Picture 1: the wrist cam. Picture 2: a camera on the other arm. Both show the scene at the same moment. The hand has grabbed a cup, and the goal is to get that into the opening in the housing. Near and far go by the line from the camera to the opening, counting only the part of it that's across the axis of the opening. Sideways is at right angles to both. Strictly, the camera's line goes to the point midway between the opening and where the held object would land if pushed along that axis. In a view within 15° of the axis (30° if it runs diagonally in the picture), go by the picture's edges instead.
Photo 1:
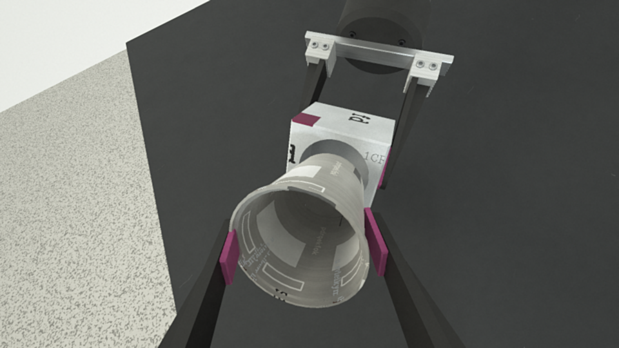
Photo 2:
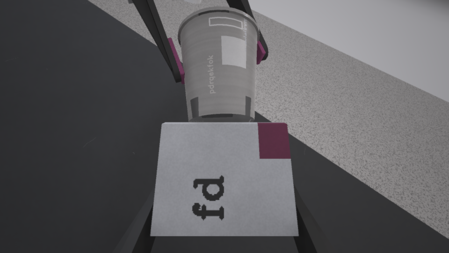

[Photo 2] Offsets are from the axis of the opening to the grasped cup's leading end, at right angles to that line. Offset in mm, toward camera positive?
-3.8 mm
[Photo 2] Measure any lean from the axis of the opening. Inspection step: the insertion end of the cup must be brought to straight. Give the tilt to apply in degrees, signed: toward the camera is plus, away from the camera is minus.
6°
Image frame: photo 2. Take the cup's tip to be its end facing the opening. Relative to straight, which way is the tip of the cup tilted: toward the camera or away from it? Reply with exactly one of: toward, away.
away
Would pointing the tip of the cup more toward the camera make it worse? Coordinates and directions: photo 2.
No
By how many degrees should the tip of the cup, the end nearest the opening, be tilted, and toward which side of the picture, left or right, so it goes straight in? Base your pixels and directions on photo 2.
2° to the left
